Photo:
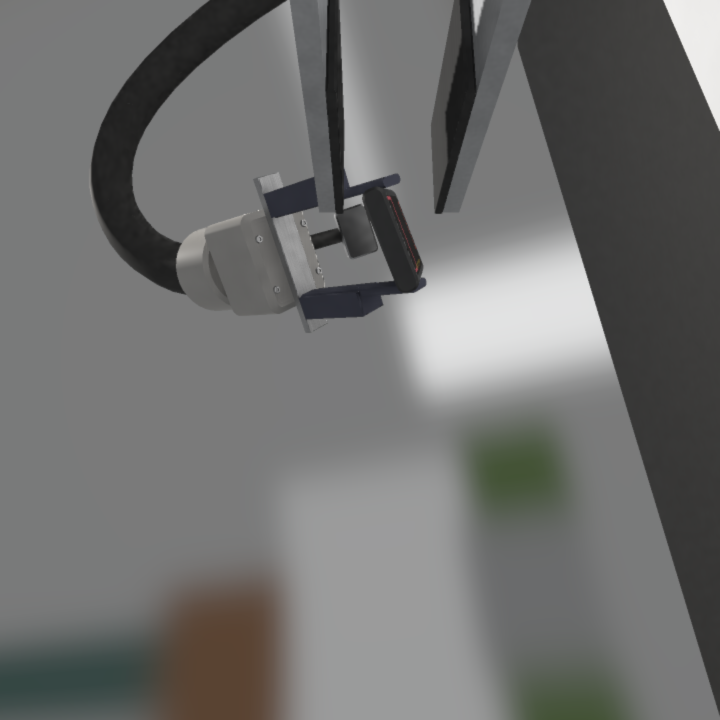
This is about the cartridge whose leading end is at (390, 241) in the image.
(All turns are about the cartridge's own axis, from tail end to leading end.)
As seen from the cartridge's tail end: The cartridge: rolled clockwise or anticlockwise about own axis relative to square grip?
Clockwise
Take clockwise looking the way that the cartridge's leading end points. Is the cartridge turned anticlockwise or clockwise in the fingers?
Clockwise
